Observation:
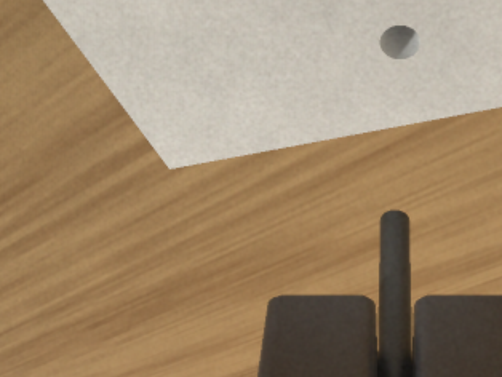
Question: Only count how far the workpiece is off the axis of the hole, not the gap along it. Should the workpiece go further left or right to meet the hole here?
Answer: right
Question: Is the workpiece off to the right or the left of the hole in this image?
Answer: The left
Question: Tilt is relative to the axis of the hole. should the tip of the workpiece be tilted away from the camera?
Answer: no
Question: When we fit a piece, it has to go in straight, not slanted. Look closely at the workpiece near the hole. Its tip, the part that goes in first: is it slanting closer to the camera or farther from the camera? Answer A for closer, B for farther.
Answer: B
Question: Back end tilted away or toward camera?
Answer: toward
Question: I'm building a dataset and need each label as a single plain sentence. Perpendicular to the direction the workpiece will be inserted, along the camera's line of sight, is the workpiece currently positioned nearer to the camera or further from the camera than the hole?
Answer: It is positioned further from the camera.
